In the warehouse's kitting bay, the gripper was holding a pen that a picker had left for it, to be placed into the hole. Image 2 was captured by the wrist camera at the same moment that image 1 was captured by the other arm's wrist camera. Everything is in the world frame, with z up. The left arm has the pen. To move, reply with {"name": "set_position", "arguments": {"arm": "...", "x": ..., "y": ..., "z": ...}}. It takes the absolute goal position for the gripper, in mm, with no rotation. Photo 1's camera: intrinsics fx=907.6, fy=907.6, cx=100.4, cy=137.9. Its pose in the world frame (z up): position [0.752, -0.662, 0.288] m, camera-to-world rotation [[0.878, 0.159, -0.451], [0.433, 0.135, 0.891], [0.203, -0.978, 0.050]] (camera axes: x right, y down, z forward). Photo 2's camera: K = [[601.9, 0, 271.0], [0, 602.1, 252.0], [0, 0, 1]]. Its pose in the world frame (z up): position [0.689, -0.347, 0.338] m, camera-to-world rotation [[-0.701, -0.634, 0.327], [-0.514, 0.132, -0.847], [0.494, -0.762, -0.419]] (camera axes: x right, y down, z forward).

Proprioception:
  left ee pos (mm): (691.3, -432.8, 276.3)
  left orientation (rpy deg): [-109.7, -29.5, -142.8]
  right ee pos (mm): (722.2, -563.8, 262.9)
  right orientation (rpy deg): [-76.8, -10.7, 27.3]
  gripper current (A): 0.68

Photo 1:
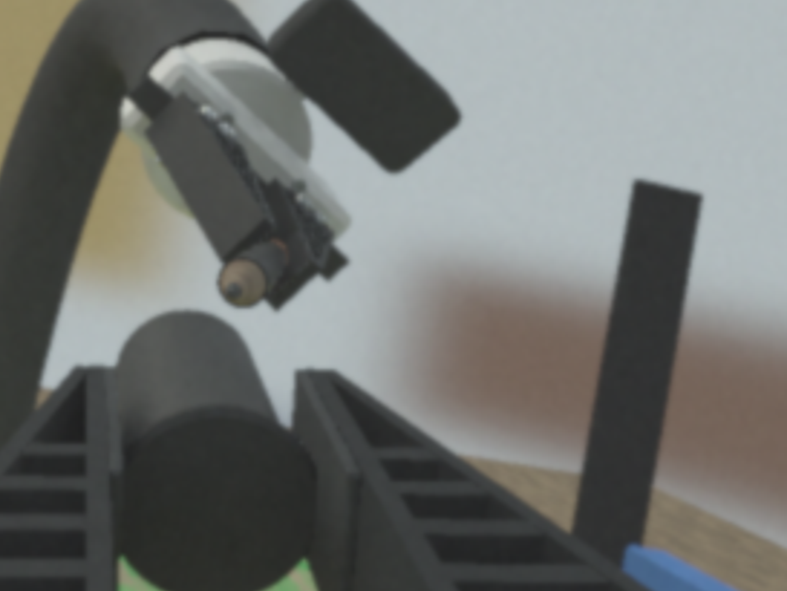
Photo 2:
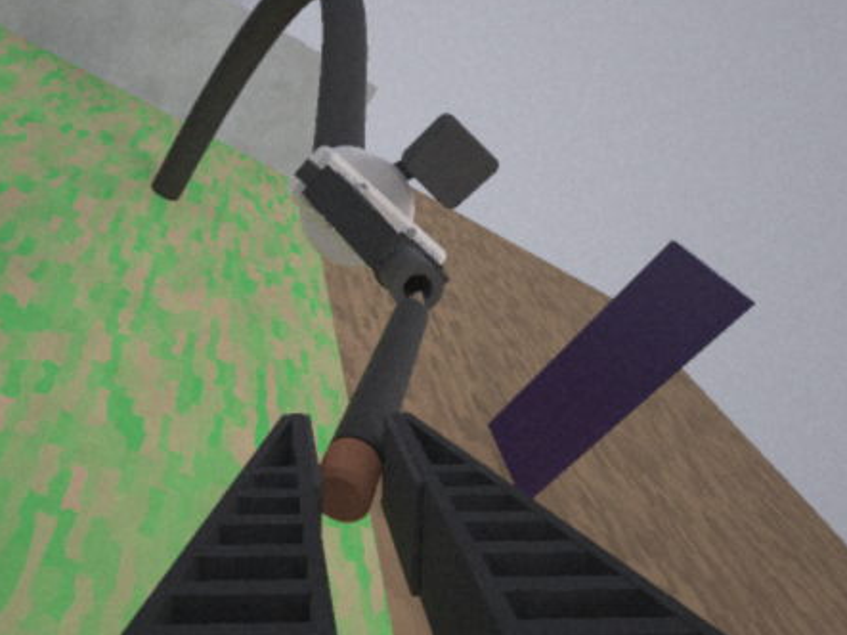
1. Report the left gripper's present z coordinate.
276.3 mm
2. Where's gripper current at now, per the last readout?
0.68 A
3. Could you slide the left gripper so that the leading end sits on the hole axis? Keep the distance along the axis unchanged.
{"name": "set_position", "arguments": {"arm": "left", "x": 682.7, "y": -436.9, "z": 273.2}}
